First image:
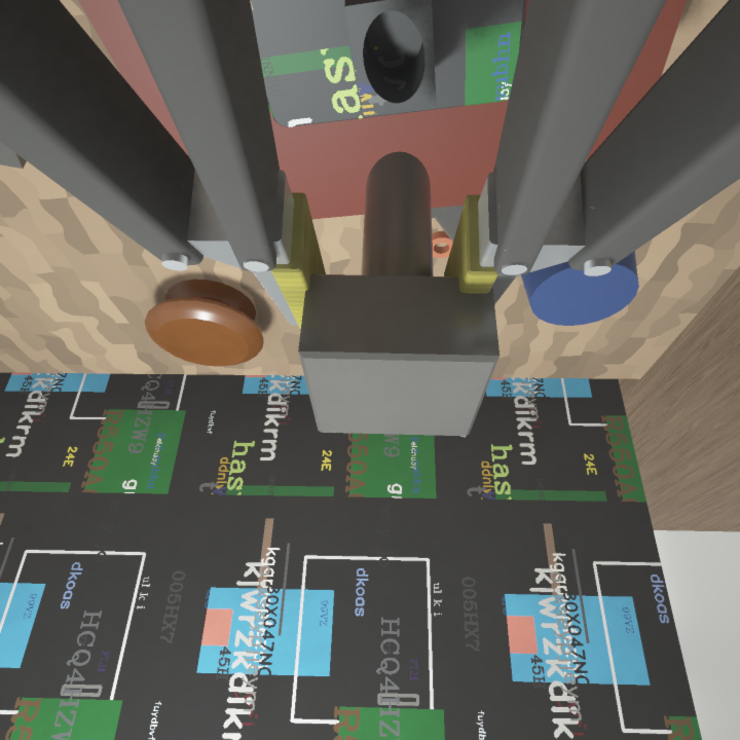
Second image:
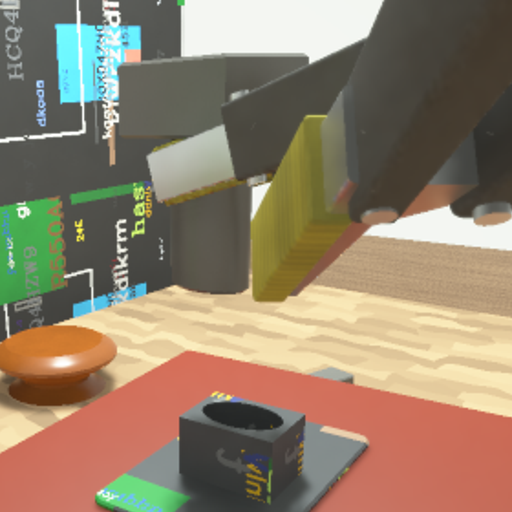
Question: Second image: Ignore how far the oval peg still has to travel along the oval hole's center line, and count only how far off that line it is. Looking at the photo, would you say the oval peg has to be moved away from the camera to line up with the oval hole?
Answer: No
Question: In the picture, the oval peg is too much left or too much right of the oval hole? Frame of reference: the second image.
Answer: Too much left
